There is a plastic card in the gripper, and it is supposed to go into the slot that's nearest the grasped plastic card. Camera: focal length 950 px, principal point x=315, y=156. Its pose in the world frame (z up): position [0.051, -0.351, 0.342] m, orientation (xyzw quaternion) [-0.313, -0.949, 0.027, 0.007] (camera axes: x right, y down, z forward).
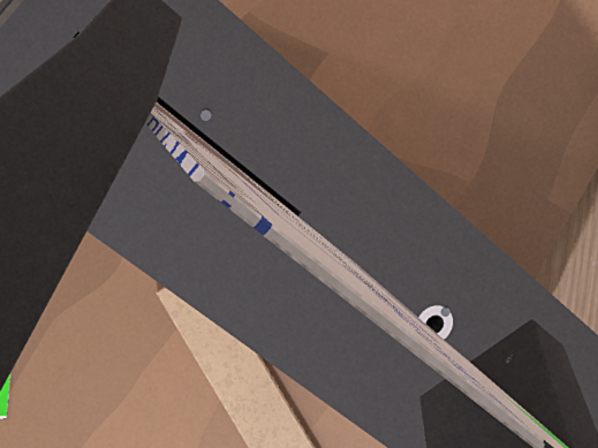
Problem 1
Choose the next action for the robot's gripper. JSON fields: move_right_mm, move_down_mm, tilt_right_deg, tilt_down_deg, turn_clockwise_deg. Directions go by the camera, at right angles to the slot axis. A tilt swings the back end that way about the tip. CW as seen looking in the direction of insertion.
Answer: {"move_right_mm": 0.1, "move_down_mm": -0.1, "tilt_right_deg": 0, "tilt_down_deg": 1, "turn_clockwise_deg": 0}
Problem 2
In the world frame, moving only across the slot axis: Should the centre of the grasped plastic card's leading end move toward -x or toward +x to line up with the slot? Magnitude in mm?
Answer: 0.1 mm -x
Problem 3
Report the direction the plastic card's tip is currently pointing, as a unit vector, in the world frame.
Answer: [0.10, -0.37, -0.92]
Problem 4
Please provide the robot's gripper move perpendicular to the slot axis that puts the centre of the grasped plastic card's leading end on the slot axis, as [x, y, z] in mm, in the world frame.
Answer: [-0.1, 0.0, 0.0]
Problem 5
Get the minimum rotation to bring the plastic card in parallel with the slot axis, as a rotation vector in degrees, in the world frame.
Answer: [-1, 0, 0]
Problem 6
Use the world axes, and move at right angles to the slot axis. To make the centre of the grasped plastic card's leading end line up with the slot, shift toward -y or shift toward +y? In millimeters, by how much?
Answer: 0.0 mm
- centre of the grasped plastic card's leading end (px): x=231, y=166
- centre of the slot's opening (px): x=193, y=129
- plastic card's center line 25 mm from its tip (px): x=272, y=204
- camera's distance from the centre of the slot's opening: 17.8 cm
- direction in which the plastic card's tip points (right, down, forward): [-0.30, -0.19, 0.94]
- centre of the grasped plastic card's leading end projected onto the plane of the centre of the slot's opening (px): x=193, y=130
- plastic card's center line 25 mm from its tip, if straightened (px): x=273, y=206
